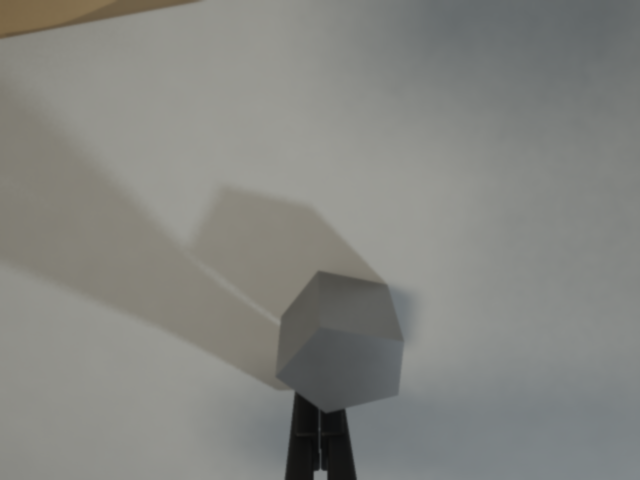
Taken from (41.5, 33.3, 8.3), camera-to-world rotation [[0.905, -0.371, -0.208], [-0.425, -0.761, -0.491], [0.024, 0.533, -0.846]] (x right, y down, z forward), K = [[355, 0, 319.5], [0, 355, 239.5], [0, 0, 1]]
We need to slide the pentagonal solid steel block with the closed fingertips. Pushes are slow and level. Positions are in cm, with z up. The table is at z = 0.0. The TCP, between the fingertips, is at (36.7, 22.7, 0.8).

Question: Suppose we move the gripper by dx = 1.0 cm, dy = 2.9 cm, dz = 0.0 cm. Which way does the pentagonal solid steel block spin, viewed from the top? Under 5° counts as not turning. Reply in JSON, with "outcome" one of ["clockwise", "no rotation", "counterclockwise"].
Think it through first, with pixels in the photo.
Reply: The push goes from (318, 404) to (309, 345).
In the photo, it goes mostly up.
The center of mass is at (341, 340). Projected to the push's height, it's at (340, 332).
The push's line passes left of the center of mass.
Pushing up, left of the center of mass, turns it clockwise.
Answer: {"outcome": "clockwise"}

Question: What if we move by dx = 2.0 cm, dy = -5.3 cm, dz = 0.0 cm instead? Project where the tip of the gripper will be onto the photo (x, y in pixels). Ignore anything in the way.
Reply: (417, 458)

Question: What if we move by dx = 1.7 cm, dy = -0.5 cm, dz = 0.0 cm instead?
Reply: (367, 398)

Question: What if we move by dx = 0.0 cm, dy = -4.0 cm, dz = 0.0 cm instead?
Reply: (360, 456)
